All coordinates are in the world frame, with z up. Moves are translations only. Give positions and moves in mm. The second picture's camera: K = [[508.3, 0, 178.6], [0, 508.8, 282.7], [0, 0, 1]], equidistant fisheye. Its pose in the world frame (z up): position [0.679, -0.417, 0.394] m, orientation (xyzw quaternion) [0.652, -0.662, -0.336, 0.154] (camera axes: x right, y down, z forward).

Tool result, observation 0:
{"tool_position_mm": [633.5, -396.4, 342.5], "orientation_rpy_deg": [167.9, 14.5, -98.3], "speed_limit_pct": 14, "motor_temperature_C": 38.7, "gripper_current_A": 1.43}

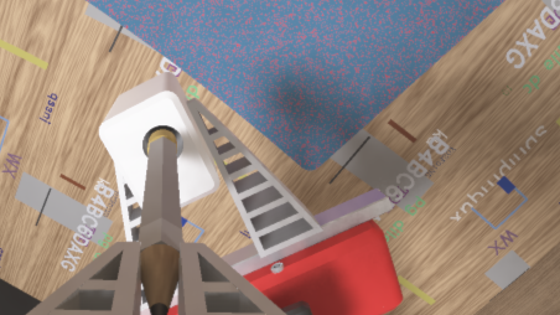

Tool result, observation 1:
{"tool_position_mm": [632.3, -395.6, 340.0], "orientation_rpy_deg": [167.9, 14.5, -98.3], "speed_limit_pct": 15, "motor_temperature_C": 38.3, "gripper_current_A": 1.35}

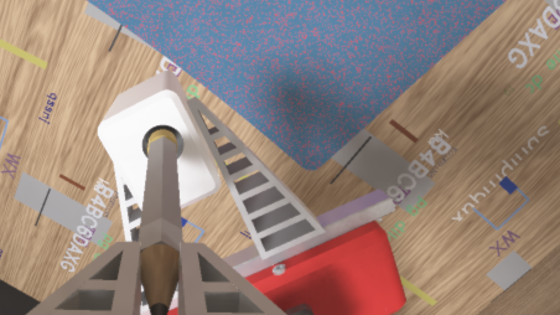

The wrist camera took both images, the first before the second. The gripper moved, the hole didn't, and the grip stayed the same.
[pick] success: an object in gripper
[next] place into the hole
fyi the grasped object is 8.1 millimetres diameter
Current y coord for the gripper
-395.6 mm
